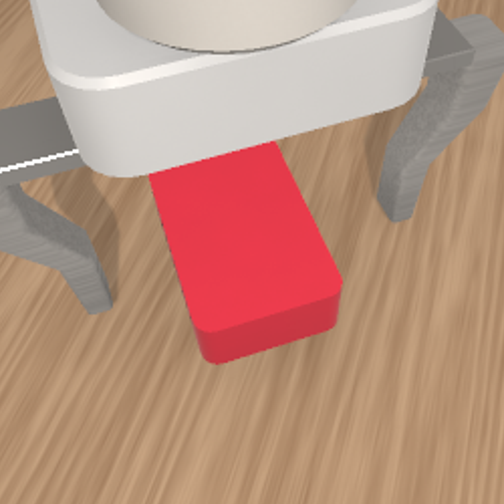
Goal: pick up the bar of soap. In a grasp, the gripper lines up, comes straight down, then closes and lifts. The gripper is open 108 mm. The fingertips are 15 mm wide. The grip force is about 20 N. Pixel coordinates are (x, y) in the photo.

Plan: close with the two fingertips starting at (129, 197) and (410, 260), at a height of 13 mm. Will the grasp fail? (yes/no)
no
